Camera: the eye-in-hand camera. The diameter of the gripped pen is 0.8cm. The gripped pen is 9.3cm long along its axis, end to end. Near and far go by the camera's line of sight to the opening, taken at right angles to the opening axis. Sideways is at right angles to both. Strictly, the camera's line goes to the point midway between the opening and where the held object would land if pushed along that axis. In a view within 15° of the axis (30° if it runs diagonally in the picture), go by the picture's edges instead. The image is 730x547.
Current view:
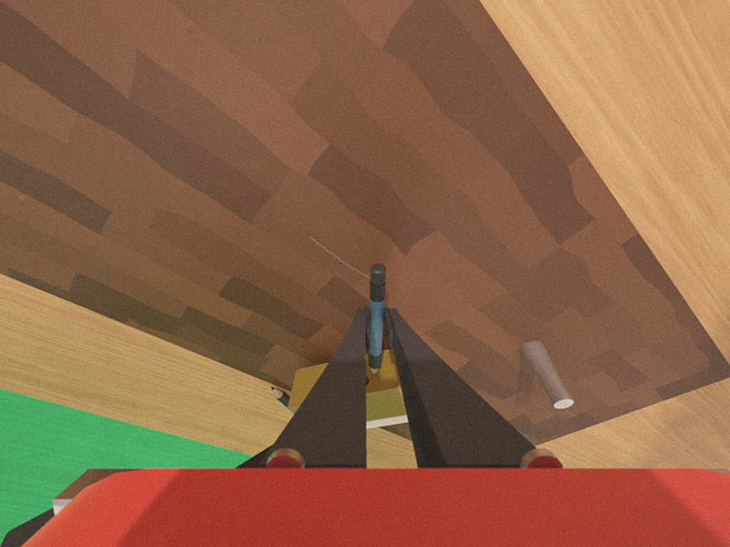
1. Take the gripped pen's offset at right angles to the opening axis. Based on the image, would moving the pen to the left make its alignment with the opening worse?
No

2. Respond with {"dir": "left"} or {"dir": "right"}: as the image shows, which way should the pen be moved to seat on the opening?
{"dir": "left"}

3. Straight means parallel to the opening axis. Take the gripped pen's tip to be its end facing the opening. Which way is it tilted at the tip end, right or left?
left

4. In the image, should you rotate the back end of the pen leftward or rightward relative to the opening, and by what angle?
Leftward, 17°

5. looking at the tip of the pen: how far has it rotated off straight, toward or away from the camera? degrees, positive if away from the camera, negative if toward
+10°
